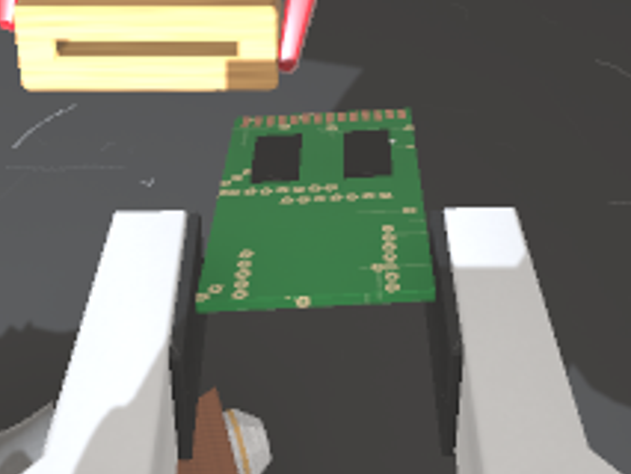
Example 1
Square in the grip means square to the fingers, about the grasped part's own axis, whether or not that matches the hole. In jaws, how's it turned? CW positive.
-3°
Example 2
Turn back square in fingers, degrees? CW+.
+3°
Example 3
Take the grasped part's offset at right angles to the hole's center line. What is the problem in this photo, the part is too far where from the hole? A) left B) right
B
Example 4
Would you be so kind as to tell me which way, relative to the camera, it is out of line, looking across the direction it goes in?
Away from the camera
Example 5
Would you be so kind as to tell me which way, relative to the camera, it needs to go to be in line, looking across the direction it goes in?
Toward the camera
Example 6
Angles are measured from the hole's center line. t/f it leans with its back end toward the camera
true
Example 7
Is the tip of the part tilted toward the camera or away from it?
away
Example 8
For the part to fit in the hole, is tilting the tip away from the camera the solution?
No
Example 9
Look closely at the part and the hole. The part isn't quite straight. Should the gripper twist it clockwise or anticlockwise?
clockwise
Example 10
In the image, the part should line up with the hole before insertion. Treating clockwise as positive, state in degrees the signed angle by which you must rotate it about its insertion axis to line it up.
+4°
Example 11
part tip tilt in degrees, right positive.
2
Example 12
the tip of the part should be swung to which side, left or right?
left
